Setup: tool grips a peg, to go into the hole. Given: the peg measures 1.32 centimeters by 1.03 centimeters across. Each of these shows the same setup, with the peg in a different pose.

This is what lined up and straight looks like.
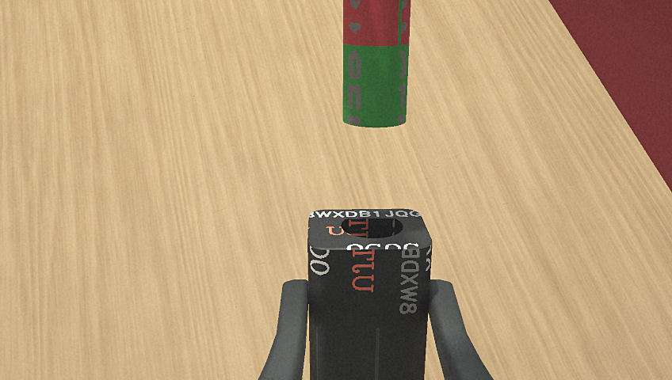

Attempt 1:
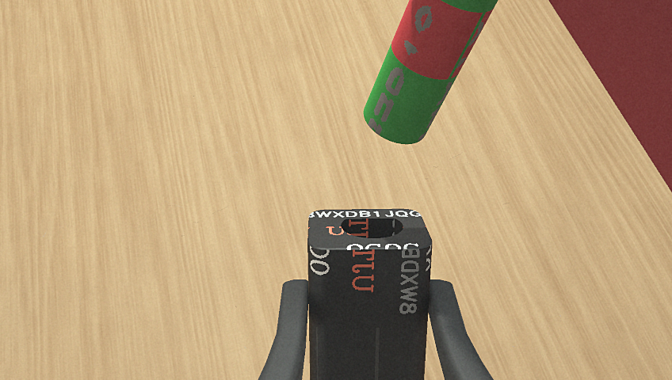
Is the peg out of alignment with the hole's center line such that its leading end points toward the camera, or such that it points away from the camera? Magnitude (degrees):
Away, 27 deg

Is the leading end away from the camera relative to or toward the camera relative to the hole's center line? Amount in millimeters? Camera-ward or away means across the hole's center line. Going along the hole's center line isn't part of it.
Toward, 6 mm

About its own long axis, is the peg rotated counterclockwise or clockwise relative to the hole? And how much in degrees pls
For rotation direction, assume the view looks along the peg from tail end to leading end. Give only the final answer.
0 deg

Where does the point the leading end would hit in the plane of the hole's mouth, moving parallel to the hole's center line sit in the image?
[391, 238]

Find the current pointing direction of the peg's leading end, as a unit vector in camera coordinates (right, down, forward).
[-0.28, 0.65, 0.71]

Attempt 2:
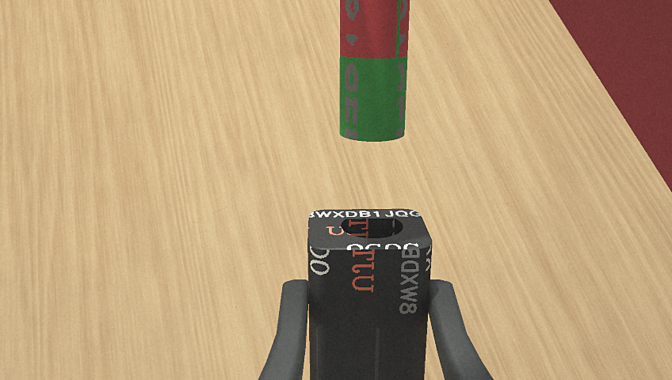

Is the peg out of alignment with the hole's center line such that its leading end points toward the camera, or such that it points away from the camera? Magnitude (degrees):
0 deg

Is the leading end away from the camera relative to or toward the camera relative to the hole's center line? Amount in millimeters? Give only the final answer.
Toward, 4 mm

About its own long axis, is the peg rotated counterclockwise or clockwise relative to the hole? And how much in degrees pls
0 deg

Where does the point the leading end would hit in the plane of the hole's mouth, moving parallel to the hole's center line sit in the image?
[369, 232]

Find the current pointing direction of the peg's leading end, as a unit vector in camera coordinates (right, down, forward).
[0.00, 0.94, 0.33]

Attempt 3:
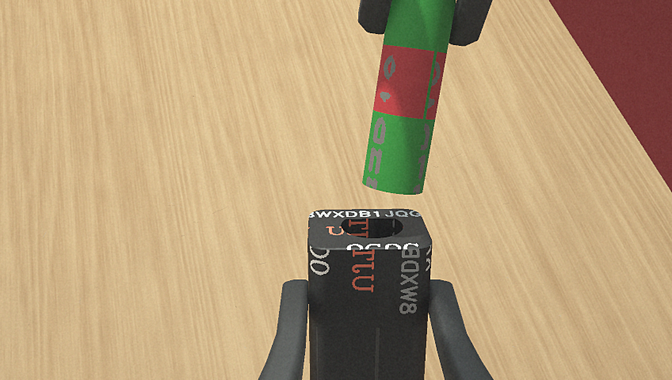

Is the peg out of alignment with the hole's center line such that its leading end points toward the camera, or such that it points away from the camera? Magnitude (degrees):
Toward, 7 deg

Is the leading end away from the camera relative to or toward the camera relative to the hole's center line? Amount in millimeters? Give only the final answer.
0 mm

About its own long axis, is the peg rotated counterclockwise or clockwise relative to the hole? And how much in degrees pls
Clockwise, 7 deg

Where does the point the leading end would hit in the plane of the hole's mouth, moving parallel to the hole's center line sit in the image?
[391, 226]

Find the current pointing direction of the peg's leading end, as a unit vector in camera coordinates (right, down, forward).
[-0.14, 0.96, 0.23]

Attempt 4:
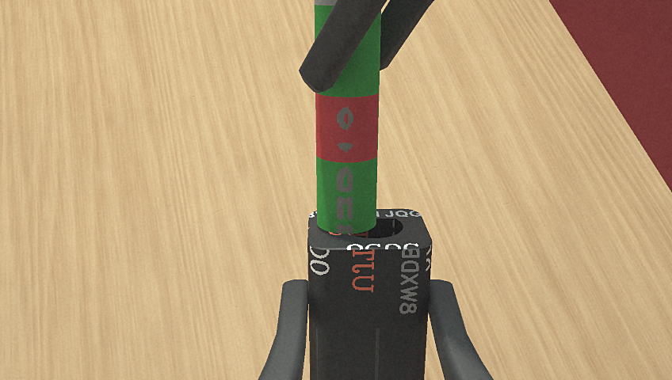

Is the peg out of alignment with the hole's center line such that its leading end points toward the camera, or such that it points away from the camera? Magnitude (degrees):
0 deg

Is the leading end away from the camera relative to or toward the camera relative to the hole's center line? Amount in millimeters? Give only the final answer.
0 mm

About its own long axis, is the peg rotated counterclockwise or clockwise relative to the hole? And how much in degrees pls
Counterclockwise, 39 deg

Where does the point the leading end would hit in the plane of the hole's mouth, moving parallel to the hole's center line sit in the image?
[346, 225]

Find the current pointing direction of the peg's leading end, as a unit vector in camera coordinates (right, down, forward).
[0.00, 0.94, 0.33]

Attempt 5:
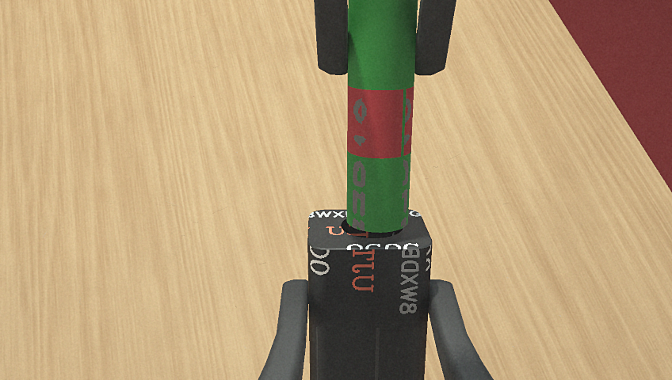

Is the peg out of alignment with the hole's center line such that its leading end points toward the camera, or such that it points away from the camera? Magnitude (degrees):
0 deg

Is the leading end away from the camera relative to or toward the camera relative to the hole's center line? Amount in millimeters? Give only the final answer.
Toward, 3 mm

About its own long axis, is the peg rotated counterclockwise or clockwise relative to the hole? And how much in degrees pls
Counterclockwise, 2 deg

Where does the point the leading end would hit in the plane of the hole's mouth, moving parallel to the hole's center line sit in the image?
[376, 231]

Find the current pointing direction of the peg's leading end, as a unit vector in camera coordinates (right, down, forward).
[0.00, 0.94, 0.33]

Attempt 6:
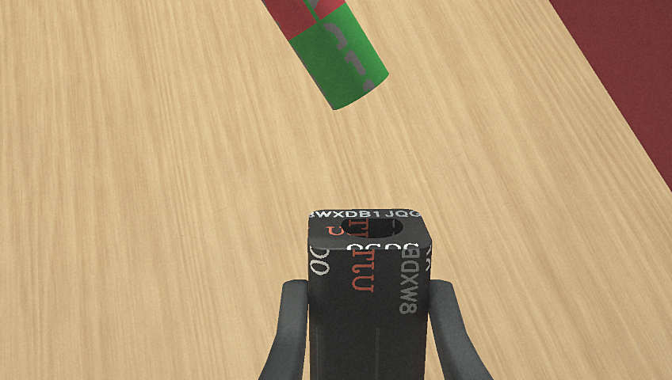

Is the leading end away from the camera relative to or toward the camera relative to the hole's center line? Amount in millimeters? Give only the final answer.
Toward, 5 mm

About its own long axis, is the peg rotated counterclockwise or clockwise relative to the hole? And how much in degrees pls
Clockwise, 32 deg

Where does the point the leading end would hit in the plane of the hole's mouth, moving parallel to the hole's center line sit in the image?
[358, 234]

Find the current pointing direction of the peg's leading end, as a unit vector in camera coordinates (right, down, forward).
[0.54, 0.79, 0.28]

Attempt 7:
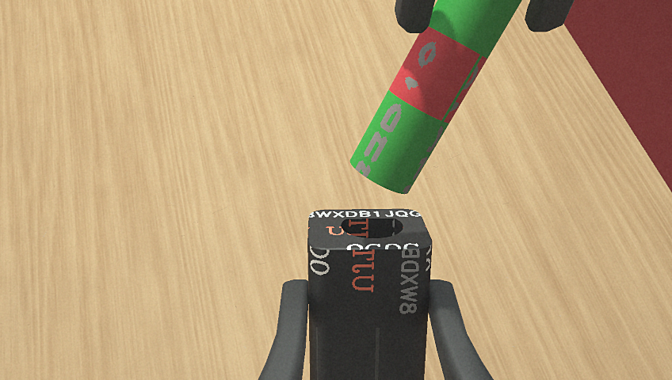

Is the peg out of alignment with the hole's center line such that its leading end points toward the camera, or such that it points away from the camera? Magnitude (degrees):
Toward, 3 deg

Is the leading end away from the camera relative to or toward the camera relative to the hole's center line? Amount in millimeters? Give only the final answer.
Toward, 10 mm

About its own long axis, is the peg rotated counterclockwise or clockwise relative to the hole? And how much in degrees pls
0 deg

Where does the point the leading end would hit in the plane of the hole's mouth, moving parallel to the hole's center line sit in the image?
[377, 244]

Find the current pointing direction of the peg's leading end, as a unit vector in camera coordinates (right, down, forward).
[-0.46, 0.84, 0.29]
